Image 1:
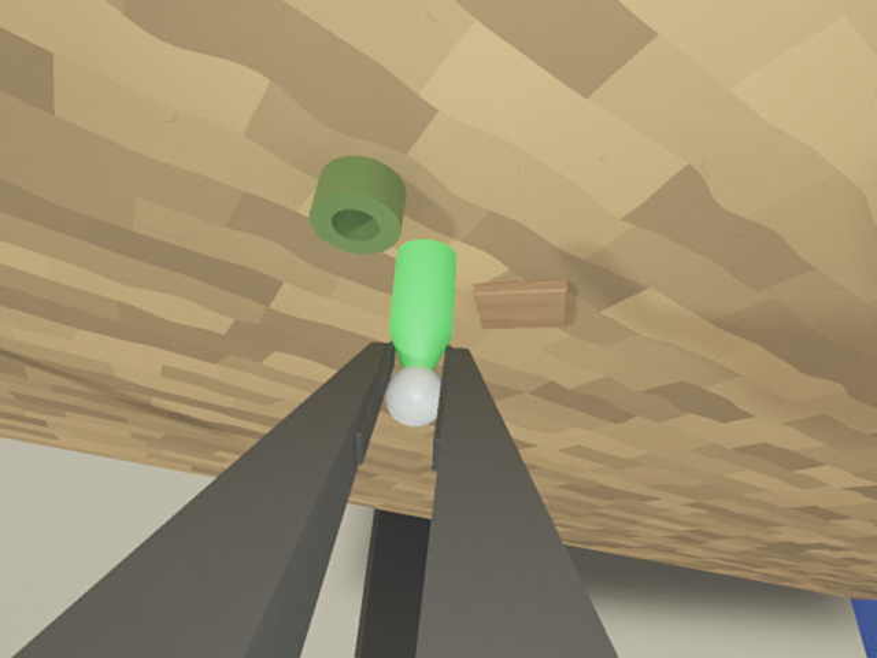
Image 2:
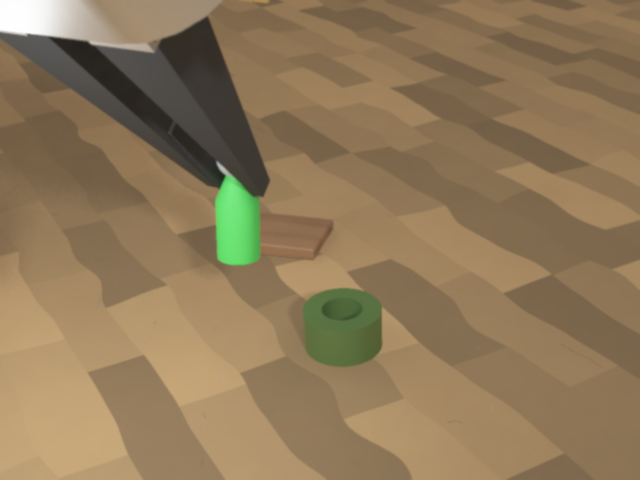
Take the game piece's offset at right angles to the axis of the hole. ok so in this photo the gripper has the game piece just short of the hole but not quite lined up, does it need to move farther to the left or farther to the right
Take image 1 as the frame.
farther to the left
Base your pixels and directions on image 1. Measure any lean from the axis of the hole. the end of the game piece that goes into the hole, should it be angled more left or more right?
right
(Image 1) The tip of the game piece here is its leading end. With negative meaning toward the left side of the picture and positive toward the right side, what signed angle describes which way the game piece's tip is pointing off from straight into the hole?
-2°
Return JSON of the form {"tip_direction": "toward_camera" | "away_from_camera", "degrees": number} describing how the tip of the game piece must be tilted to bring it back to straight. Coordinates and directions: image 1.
{"tip_direction": "away_from_camera", "degrees": 7}
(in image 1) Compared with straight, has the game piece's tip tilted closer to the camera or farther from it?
Closer to the camera.
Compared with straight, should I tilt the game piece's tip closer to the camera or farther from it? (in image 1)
Farther from the camera.
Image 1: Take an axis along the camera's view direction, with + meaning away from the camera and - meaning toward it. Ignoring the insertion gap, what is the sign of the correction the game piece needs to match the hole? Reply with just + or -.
+
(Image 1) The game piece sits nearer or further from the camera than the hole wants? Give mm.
Nearer, 27 mm.
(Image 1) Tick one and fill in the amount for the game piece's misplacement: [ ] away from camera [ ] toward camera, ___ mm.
Toward camera, 27 mm
